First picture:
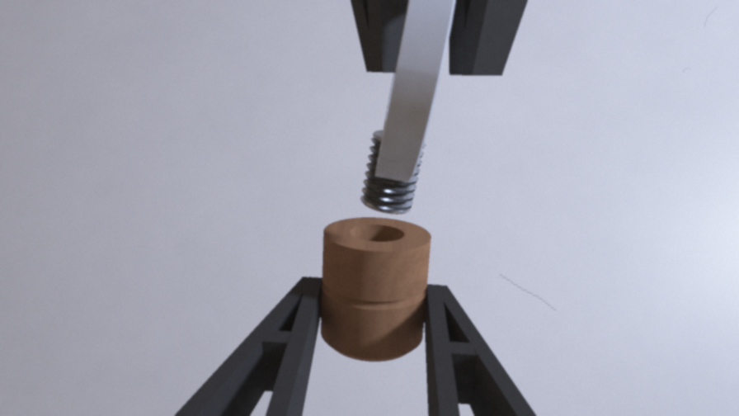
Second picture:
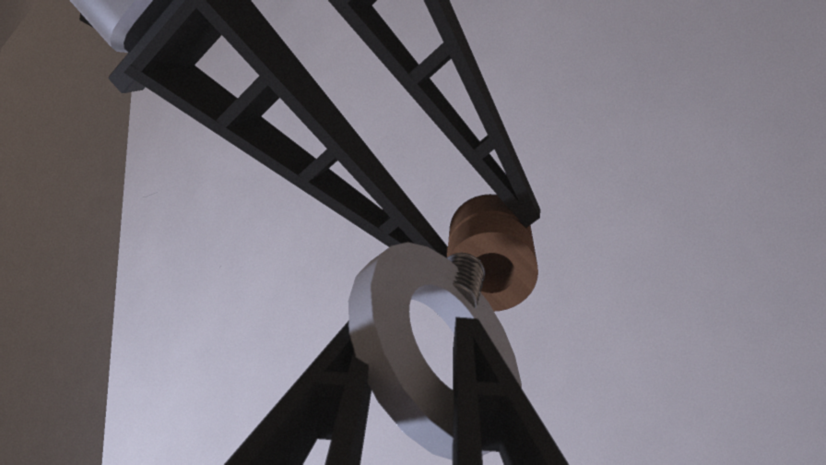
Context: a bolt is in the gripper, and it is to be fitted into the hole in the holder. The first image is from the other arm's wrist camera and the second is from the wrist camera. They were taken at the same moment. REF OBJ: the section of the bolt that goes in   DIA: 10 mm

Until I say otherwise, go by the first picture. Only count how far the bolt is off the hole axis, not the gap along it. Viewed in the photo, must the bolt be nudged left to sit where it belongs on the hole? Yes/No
Yes
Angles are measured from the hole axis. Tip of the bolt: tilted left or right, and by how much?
Left by 8°
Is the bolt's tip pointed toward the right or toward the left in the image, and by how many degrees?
Toward the left, 8°
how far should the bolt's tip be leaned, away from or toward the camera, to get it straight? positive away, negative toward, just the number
-4°
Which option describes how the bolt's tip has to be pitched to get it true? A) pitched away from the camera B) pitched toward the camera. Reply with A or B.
B
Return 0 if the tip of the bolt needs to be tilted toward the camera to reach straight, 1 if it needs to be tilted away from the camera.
0
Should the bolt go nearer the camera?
No
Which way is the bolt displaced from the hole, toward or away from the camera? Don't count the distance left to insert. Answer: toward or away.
toward
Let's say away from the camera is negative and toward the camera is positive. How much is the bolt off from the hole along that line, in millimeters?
+8.5 mm
